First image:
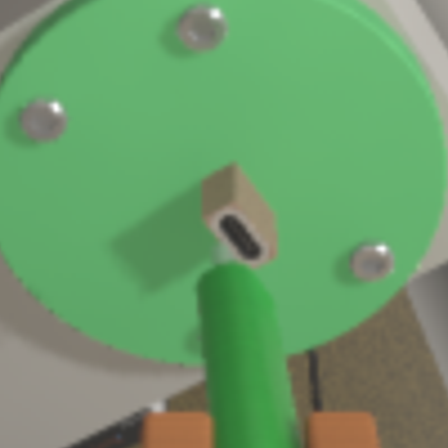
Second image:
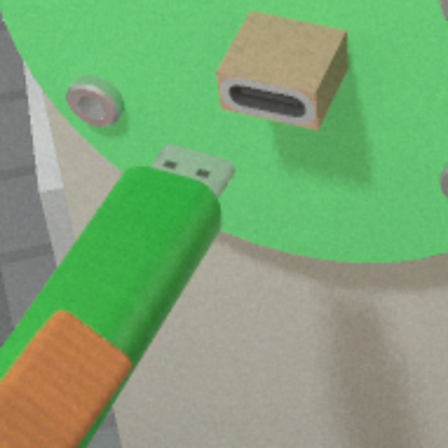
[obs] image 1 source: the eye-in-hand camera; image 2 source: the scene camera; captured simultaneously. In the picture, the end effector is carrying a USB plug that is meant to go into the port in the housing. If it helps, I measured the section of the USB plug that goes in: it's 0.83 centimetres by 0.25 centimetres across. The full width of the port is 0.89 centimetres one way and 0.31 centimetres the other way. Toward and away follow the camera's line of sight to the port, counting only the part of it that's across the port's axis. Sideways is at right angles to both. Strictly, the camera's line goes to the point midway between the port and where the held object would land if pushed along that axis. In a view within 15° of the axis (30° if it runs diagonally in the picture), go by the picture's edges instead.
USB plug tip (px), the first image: (230, 265)
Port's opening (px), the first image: (240, 238)
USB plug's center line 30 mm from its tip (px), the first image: (251, 408)
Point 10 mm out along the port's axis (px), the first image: (241, 281)
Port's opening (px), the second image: (267, 101)
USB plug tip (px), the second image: (199, 159)
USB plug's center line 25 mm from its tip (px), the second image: (97, 315)
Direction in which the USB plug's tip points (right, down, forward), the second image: [0.29, -0.68, 0.67]
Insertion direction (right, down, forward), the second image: [0.28, -0.75, 0.60]
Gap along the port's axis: 10.8 mm
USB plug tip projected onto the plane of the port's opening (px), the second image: (236, 91)
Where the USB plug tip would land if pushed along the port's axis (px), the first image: (229, 219)
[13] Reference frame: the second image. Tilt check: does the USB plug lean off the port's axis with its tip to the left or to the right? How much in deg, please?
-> Right, 3 degrees
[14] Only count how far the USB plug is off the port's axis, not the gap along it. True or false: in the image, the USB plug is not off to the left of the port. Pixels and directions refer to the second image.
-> False
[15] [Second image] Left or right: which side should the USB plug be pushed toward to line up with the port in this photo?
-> right
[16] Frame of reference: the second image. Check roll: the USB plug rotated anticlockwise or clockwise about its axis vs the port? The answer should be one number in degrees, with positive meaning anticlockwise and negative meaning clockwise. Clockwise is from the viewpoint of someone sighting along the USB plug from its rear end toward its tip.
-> -2
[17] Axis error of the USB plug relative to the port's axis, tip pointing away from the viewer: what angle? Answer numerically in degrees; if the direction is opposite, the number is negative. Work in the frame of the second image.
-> 5
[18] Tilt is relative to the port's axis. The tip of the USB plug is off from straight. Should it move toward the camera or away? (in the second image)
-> toward
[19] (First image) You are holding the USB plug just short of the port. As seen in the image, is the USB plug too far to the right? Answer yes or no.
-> No
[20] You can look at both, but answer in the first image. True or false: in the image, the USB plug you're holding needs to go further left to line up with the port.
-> False
